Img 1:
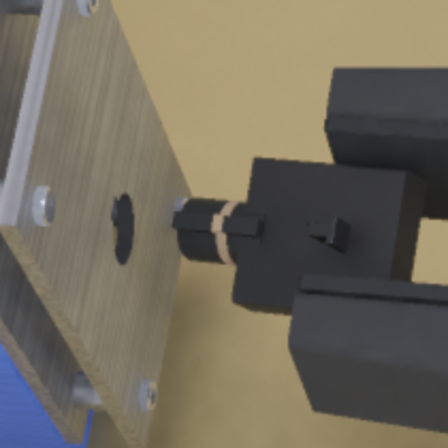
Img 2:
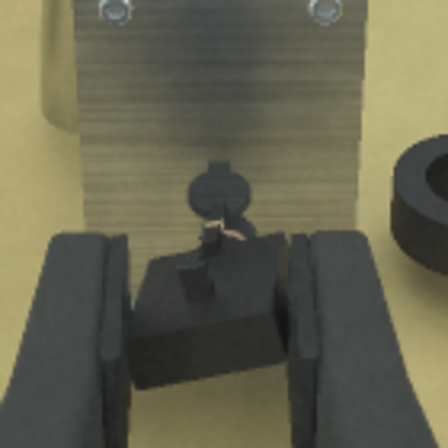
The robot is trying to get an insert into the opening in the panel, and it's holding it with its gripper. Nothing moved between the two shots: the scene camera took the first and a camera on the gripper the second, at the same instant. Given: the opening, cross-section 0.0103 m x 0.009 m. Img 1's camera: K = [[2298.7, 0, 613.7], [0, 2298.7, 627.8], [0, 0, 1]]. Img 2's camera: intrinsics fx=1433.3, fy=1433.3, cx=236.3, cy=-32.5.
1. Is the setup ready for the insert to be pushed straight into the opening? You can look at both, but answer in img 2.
Not yet. Tilt the insert's back end 7 degrees right and 12 degrees to the far side, pivoting on its tip. Twist it 16 degrees clockwise, as seen from its back end. Move the insert 1.3 mm left and 1.0 mm to the near side. Then slide it straight in.
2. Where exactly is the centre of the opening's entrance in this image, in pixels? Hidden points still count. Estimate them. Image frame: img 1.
(123, 229)
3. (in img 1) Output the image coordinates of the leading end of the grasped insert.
(191, 229)
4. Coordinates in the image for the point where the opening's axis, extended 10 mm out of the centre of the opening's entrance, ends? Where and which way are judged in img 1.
(202, 235)
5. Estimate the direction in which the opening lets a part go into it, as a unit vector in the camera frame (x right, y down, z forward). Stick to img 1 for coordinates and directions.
[-0.99, -0.09, 0.07]
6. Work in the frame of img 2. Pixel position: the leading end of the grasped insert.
(229, 238)
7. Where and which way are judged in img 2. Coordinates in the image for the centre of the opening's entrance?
(219, 195)
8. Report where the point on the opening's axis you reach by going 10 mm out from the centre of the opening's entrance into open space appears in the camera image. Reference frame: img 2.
(219, 241)
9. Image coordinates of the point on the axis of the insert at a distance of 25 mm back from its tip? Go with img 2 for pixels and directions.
(207, 334)
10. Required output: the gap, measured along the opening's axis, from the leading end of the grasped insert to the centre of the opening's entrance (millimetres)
8.1 mm
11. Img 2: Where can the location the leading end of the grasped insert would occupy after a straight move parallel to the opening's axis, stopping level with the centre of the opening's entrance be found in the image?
(228, 201)
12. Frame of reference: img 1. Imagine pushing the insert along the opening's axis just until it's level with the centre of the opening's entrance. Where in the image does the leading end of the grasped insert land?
(127, 223)
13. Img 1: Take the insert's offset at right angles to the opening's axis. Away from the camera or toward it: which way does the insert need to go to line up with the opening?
toward
